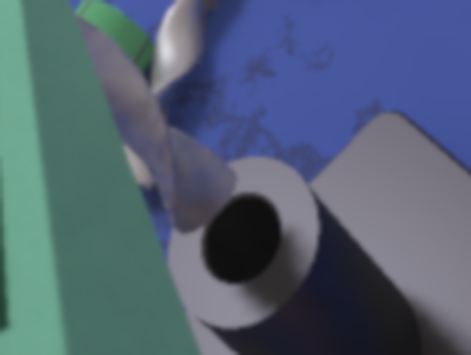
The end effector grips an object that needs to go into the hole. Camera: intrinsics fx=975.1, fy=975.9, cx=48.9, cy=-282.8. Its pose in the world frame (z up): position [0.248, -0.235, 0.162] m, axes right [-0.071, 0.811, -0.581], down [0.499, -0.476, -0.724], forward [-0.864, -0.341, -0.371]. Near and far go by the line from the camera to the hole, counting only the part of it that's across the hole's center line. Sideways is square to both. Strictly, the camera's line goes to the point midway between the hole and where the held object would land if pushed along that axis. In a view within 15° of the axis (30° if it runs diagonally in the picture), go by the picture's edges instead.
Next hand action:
It's lined up and straight, so guide it straight in.
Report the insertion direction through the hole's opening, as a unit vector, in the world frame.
[0.00, 0.00, -1.00]
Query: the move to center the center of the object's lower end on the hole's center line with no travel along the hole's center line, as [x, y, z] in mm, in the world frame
[0.1, 0.0, 0.0]
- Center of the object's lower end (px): (207, 202)
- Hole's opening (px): (240, 236)
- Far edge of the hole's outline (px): (215, 211)
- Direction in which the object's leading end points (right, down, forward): [0.58, 0.73, 0.37]
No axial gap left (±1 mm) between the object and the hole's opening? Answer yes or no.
No
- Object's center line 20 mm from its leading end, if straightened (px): (128, 120)
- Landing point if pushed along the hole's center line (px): (240, 236)
